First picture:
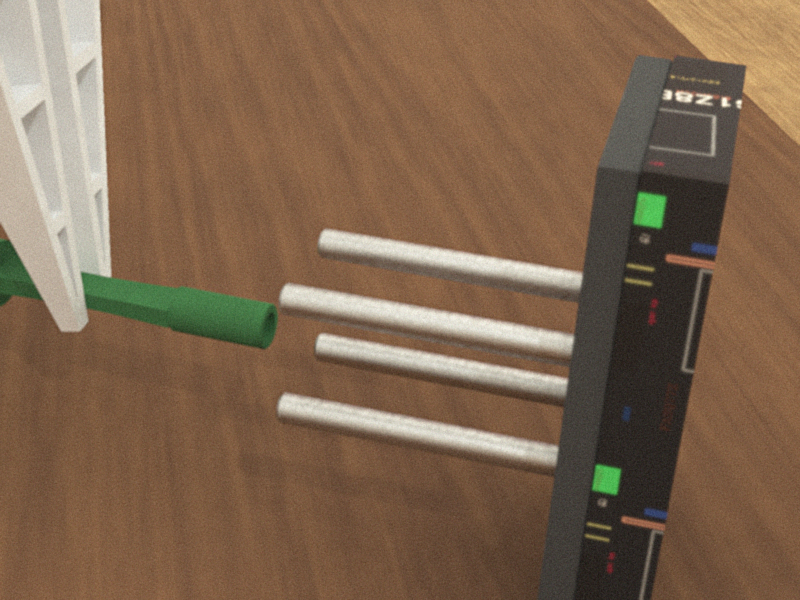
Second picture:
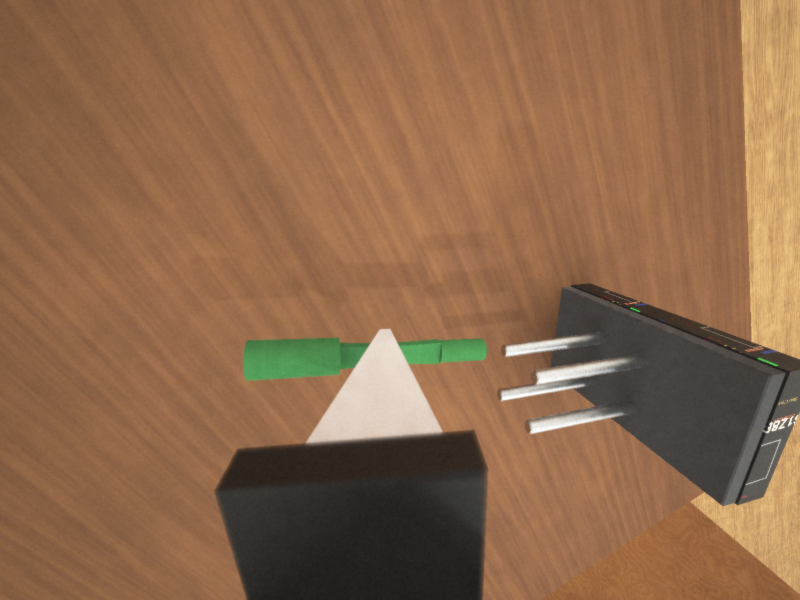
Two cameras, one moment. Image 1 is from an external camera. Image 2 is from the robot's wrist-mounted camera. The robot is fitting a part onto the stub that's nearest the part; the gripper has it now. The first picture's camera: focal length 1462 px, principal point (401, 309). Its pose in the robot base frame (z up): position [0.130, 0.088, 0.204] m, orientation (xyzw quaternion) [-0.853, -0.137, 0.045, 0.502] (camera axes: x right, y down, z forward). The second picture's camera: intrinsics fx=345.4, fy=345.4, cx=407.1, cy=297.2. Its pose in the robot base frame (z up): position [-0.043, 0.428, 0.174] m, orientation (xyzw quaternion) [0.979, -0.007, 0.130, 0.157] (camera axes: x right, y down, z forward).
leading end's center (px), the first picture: (269, 326)
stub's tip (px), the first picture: (317, 346)
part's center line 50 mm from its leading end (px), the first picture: (70, 287)
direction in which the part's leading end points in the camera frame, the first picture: [0.95, 0.18, -0.26]
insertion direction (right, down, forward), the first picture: [0.97, 0.17, -0.19]
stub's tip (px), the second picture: (503, 351)
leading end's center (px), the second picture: (482, 349)
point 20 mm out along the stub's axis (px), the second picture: (466, 356)
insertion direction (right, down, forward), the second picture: [0.97, -0.08, 0.24]
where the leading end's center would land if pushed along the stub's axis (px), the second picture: (504, 346)
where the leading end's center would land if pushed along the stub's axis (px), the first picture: (321, 336)

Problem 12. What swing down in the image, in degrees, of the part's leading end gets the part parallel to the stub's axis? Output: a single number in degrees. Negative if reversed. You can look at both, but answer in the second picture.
-4.4

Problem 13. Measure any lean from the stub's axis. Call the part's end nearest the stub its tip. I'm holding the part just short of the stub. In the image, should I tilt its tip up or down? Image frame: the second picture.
Up

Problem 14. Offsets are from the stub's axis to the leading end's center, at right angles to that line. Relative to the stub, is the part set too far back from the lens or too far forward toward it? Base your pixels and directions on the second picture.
Too far forward toward the lens, 2.3 mm.

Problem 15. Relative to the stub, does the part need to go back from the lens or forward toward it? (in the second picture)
Back from the lens, 2.3 mm.

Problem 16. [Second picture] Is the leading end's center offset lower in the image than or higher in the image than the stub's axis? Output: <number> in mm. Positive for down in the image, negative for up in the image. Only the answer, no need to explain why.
-2.3
